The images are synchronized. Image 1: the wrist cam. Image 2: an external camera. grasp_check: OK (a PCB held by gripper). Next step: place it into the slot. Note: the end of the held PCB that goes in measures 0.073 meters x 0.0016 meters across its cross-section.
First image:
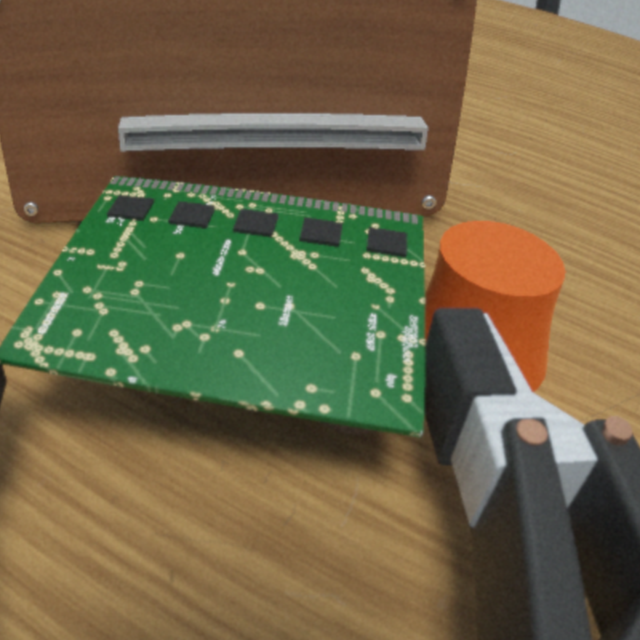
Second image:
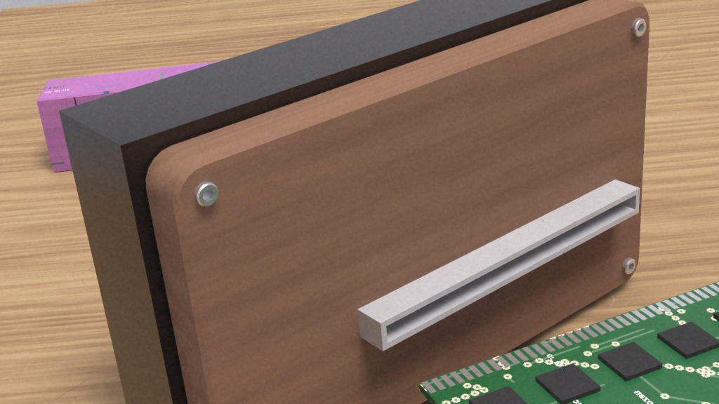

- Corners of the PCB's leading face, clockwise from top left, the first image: [120, 176], [416, 214], [415, 220], [120, 181]
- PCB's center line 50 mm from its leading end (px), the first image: [215, 338]
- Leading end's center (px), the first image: [264, 195]

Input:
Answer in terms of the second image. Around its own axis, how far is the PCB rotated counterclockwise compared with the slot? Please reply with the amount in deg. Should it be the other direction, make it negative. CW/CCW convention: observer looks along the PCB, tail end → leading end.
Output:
-1.4
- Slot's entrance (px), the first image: [275, 135]
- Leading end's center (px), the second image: [581, 330]
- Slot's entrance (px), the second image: [523, 262]
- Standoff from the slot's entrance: 19 mm
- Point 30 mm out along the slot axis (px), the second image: [641, 316]
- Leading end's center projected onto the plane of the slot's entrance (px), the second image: [510, 295]

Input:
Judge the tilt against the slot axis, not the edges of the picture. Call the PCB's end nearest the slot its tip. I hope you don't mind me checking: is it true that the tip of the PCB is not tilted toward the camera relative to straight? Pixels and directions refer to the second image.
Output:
Yes

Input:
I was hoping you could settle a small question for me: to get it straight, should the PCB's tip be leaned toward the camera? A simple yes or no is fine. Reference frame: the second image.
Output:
Yes
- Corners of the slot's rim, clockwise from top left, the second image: [386, 326], [636, 194], [635, 209], [387, 343]
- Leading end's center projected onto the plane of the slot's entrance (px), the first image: [259, 158]

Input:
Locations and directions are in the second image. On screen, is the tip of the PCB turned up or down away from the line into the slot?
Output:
up

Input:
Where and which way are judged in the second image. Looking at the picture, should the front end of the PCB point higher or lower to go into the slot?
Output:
lower
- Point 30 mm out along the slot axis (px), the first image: [286, 193]

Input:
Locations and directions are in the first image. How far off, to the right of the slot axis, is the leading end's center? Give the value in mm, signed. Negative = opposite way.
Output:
-5
